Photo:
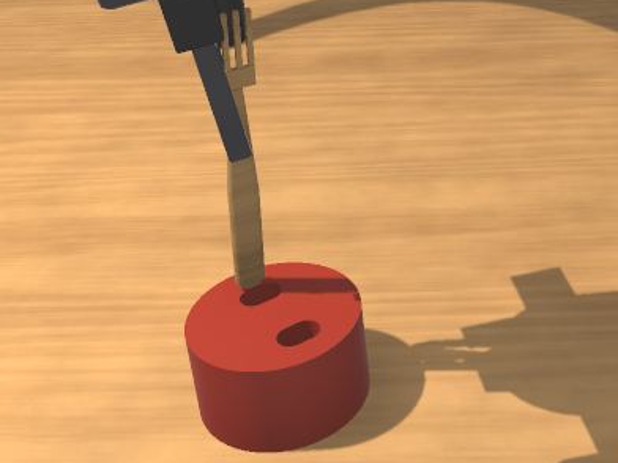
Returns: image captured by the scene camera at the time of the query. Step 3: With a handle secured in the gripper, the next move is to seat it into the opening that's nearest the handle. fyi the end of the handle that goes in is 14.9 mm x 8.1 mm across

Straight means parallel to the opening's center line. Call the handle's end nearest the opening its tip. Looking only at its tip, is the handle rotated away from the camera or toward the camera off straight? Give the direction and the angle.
Away from the camera, 9°

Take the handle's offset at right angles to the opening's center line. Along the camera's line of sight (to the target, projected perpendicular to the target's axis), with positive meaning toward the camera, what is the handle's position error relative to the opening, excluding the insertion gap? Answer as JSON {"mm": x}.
{"mm": -10}

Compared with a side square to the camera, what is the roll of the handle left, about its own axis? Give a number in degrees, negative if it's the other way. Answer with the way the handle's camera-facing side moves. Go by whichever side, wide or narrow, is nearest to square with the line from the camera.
-17

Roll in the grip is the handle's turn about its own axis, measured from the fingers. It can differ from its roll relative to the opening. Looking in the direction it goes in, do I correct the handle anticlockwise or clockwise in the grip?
clockwise

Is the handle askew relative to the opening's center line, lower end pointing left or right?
left
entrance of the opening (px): (260, 294)
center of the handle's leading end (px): (250, 283)
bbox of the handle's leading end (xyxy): [241, 279, 259, 288]
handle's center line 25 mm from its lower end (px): (247, 245)
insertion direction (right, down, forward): [0.05, 0.92, 0.39]
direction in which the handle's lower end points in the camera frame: [-0.05, 0.85, 0.52]
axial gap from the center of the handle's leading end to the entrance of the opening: 1 mm
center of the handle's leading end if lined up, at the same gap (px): (260, 293)
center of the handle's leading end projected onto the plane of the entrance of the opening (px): (250, 284)
